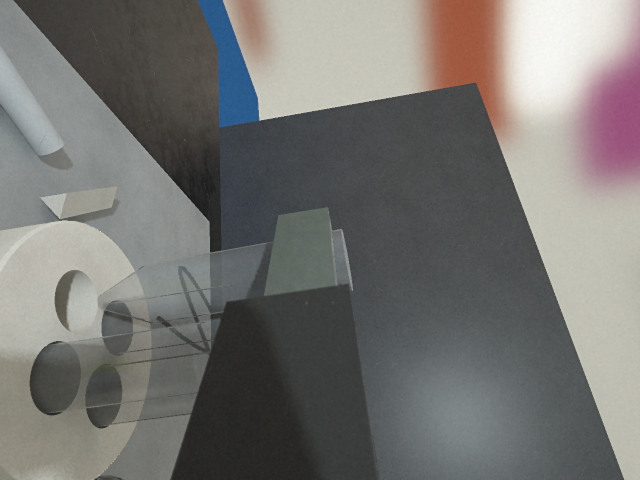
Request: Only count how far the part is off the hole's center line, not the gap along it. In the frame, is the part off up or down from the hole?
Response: down
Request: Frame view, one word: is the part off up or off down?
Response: down
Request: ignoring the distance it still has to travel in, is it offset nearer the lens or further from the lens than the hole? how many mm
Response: further from the lens, 1.4 mm
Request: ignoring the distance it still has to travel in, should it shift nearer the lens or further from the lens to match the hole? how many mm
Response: nearer the lens, 1.4 mm
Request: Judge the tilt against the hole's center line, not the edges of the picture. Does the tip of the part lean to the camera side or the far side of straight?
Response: It leans to the far side, by 3°.
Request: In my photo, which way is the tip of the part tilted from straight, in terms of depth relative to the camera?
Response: Away from the camera
